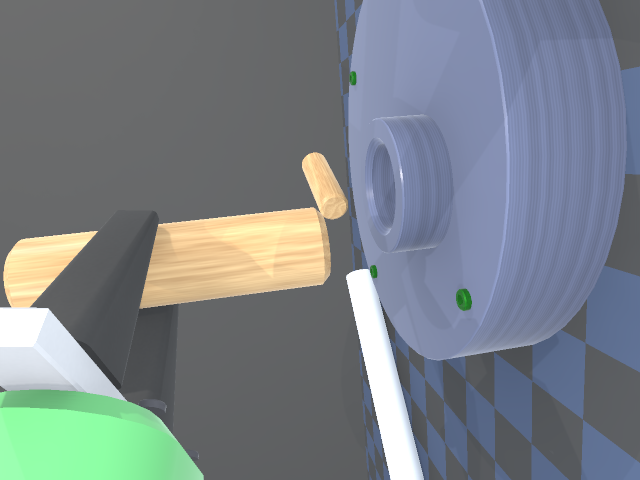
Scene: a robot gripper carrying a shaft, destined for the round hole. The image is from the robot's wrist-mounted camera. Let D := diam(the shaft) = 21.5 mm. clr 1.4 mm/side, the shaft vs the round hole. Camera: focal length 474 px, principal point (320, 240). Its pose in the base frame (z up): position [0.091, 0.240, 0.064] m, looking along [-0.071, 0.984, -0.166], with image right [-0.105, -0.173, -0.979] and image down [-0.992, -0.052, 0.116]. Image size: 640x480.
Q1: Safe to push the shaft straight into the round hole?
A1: No. Move the shaft 14.5 mm toward the top of the picture. Then slide it straight in.
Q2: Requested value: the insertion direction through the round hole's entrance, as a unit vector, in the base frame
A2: [0.00, 0.00, -1.00]
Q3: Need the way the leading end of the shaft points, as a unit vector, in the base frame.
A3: [0.00, -0.03, -1.00]
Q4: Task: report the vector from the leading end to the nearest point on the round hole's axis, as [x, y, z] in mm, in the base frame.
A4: [14.5, 0.8, 0.0]
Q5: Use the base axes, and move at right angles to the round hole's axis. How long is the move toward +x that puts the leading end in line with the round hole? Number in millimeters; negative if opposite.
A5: 14.5
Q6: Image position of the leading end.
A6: (324, 245)
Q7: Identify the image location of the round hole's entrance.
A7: (378, 187)
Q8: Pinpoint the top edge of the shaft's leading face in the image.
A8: (321, 213)
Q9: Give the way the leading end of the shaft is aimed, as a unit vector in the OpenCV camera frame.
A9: [0.98, -0.12, 0.14]
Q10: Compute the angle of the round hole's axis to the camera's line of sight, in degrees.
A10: 73°
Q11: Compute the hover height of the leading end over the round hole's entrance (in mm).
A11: 17.5 mm
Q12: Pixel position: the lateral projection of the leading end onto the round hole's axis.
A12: (318, 193)
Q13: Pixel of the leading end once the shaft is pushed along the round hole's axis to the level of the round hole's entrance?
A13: (384, 237)
